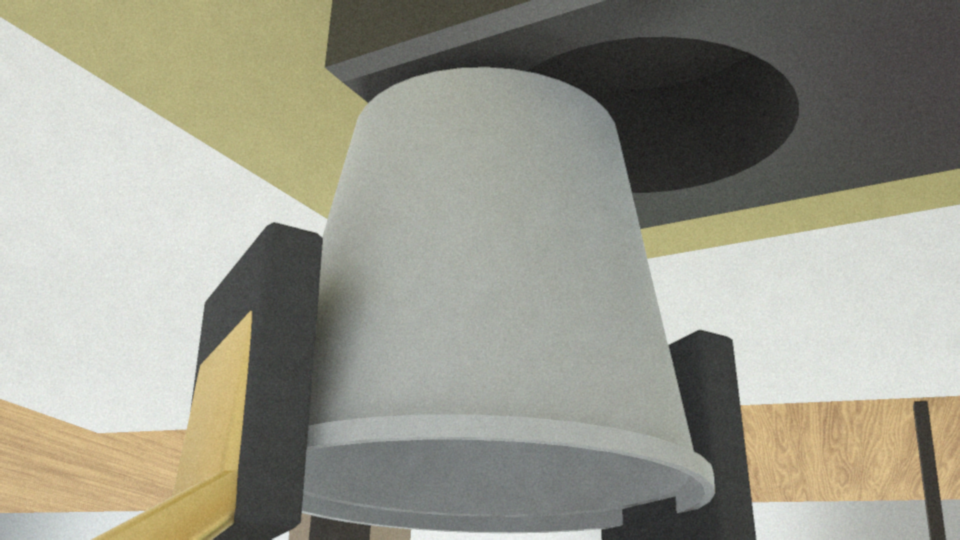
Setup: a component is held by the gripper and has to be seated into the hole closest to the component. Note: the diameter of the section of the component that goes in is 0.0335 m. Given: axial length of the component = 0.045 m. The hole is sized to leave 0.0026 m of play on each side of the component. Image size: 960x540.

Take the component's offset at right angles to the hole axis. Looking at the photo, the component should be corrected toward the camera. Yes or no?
No

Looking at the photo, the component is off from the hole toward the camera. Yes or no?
Yes

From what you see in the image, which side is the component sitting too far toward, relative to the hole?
The left
